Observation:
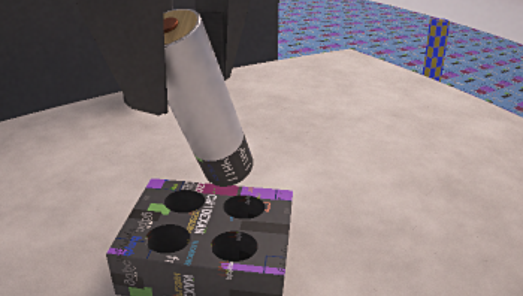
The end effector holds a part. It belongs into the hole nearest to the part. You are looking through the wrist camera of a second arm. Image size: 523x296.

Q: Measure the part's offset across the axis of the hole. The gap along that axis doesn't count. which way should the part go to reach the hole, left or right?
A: right
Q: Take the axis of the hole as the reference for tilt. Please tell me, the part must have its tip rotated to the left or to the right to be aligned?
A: To the left.
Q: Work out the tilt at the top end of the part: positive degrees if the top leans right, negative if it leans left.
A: -15°
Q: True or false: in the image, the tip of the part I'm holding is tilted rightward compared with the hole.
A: True
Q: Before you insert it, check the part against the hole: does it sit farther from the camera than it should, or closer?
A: Closer
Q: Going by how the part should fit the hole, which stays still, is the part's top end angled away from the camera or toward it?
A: The top end is angled 21 degrees toward the camera.
